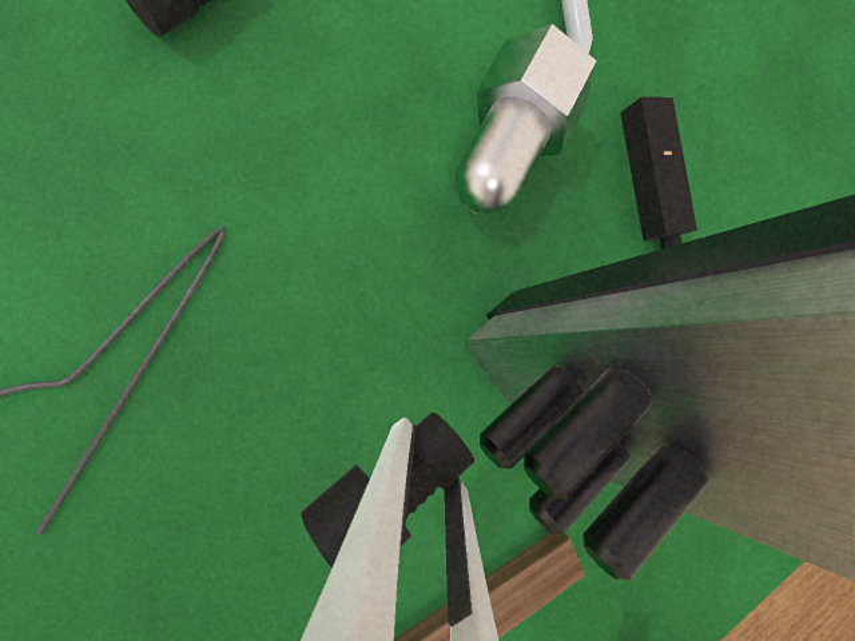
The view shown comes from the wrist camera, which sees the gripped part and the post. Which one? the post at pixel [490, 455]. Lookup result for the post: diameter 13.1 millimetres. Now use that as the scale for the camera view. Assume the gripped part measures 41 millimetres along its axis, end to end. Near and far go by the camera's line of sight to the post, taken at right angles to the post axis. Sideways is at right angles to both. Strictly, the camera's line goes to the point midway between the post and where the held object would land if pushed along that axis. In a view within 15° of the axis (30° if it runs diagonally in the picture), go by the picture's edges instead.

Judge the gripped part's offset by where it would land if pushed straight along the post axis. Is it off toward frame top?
Yes

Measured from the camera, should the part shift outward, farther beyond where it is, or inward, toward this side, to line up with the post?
Outward
